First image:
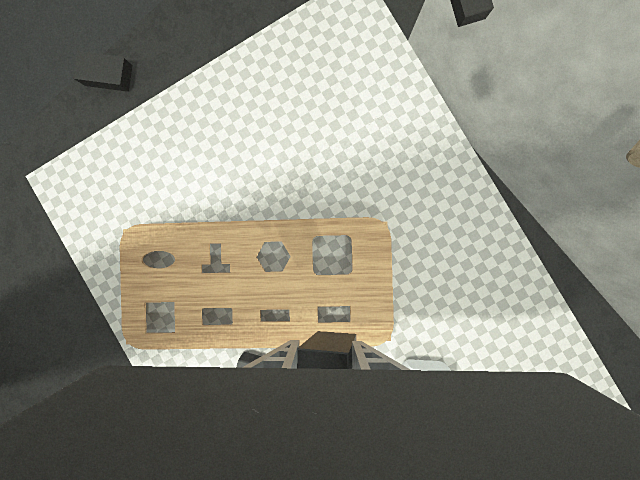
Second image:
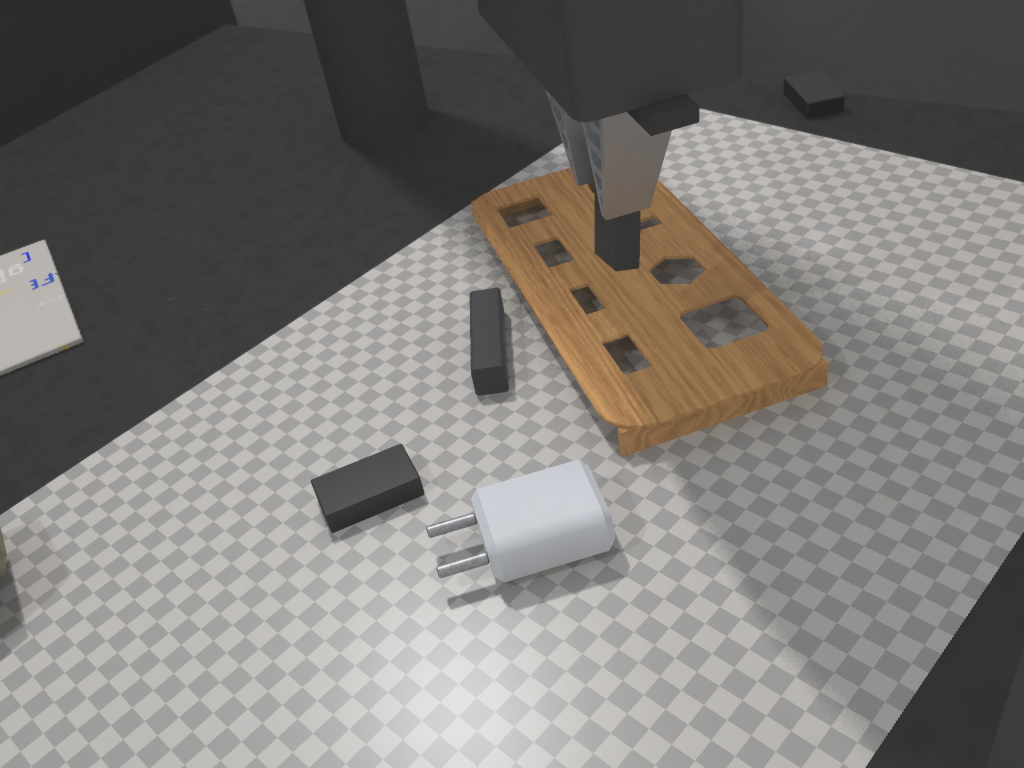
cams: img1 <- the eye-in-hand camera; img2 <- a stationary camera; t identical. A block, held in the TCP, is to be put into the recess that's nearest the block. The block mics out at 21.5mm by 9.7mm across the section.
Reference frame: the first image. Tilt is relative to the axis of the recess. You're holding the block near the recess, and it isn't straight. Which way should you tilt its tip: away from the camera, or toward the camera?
toward
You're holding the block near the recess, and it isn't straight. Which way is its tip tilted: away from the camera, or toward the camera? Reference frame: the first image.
away
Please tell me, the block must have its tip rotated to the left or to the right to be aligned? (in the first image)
To the left.
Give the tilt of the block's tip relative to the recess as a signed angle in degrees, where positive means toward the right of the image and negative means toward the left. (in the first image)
+10.6°
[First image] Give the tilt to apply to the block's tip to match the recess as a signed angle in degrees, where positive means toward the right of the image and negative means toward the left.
-10.6°
